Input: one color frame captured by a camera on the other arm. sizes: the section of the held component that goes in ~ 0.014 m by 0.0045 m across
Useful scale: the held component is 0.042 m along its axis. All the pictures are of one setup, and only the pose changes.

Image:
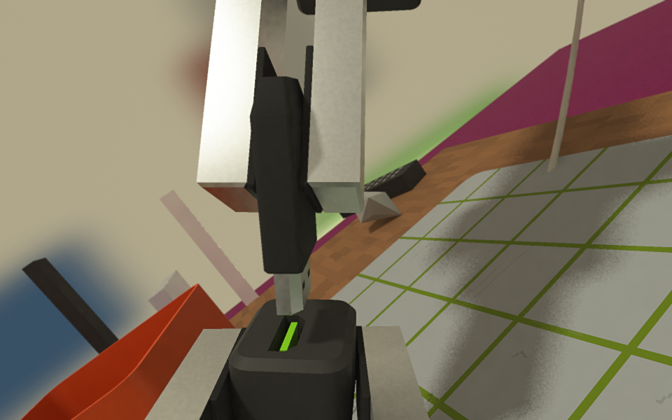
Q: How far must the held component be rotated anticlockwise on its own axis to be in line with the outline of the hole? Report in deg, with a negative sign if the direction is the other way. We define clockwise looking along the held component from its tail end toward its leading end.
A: 0

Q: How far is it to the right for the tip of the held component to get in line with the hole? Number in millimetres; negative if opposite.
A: -1.7

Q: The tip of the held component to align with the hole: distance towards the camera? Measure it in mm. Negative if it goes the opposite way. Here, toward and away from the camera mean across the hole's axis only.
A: -0.8
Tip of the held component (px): [296, 299]

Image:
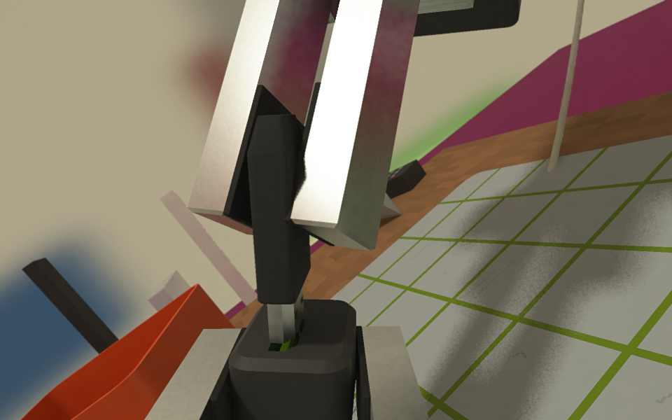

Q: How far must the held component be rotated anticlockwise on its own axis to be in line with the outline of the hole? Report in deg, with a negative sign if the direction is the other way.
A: 0

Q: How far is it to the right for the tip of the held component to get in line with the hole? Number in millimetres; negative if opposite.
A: -0.1

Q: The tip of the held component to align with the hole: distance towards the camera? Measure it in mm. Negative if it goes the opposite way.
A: +0.3
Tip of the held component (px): [289, 326]

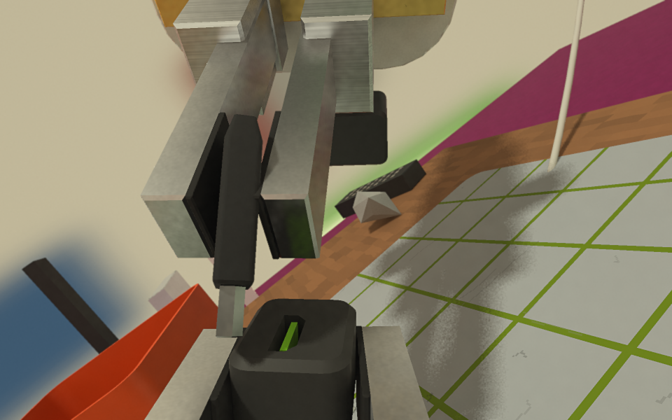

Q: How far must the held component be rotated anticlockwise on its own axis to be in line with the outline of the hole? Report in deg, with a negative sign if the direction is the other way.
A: -19

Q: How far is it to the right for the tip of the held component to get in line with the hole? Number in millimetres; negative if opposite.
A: +11.5

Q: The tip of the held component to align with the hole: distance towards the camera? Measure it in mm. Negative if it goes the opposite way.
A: -4.6
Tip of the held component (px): [229, 335]

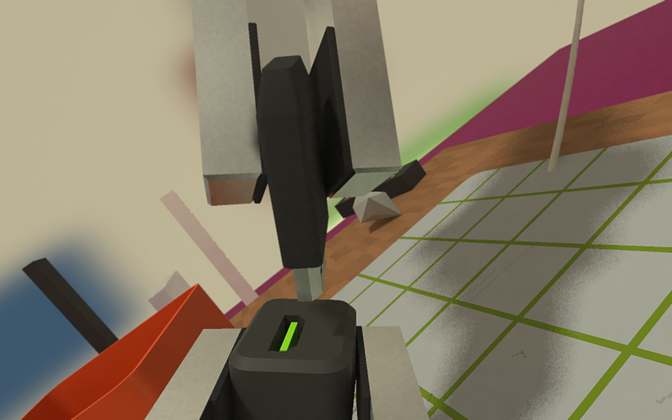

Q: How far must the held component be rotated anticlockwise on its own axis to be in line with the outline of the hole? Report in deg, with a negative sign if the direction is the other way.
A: -2

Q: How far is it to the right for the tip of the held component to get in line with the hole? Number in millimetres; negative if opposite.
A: -5.3

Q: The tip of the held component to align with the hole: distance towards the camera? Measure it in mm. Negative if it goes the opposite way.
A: +0.8
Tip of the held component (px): [313, 279]

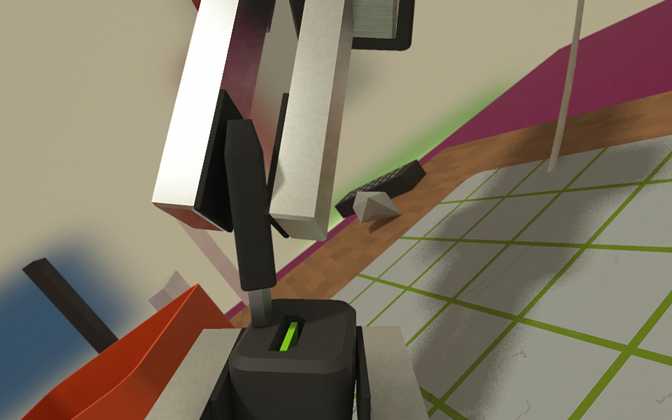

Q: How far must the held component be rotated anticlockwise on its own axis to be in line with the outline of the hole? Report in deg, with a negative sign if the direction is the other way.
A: -20

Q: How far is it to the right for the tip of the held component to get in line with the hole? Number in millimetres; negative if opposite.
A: +5.6

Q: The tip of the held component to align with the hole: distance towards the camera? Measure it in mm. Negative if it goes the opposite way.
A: +9.4
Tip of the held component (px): [261, 312]

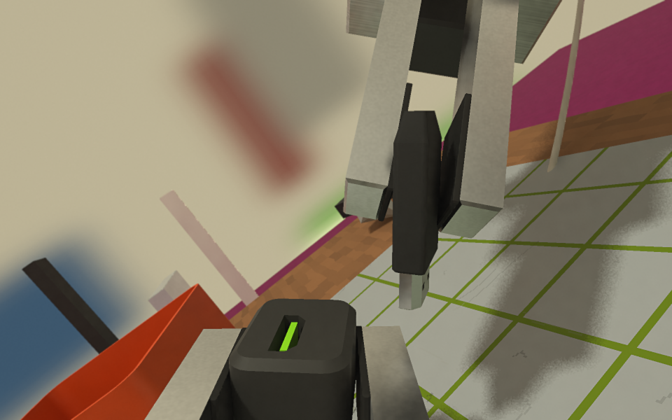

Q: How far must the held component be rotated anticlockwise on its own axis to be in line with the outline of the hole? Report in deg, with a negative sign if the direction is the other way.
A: +16

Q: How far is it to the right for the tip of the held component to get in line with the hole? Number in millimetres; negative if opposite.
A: -27.3

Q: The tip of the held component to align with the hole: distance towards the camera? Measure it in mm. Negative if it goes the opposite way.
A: +13.2
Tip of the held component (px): [415, 297]

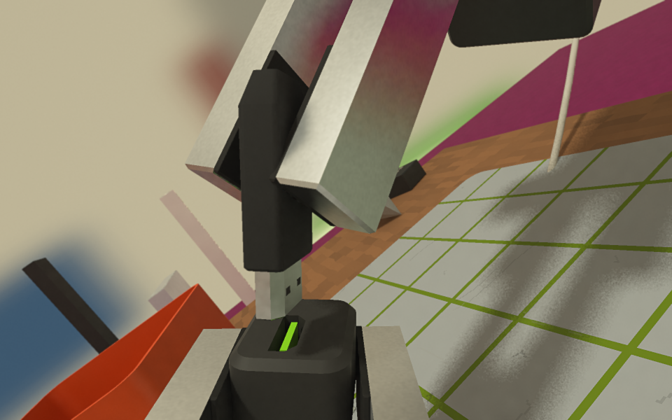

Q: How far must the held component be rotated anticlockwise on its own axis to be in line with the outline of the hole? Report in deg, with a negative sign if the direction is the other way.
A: +7

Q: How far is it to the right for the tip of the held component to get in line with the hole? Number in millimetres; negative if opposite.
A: +1.0

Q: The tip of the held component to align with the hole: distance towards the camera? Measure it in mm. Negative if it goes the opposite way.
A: -5.5
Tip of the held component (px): [282, 307]

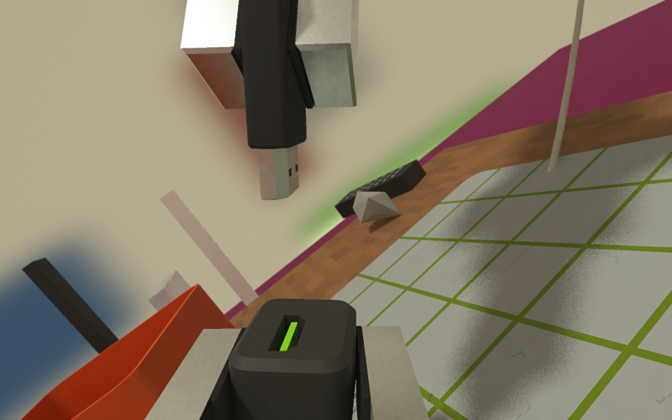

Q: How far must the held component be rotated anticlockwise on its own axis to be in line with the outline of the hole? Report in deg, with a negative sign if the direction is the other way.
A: 0

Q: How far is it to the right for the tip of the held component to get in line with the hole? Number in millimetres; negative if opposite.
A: 0.0

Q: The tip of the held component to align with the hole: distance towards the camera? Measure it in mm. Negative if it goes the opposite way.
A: 0.0
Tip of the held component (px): [282, 192]
